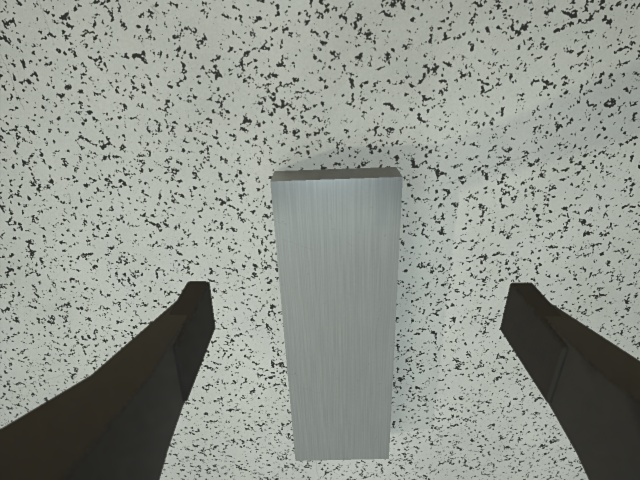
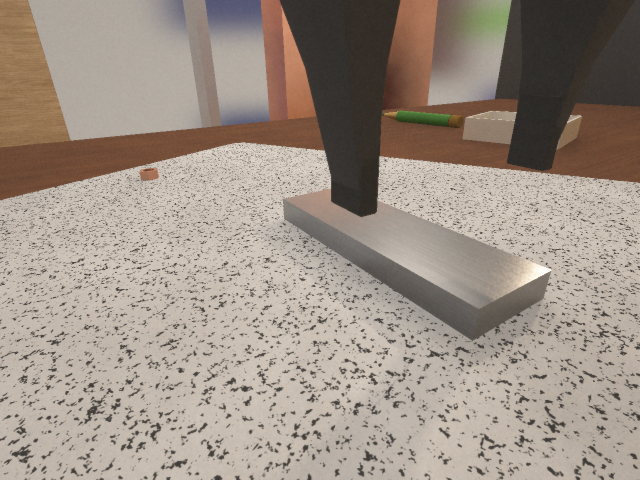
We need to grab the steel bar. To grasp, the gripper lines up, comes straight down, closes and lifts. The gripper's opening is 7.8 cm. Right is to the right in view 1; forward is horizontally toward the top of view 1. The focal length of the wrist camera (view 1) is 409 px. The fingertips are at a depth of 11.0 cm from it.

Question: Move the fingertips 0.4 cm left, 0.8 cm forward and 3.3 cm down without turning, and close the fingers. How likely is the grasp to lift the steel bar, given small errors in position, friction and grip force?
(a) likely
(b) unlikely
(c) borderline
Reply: c

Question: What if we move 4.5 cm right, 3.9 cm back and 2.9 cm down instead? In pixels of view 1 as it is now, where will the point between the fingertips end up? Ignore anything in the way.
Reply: (468, 351)
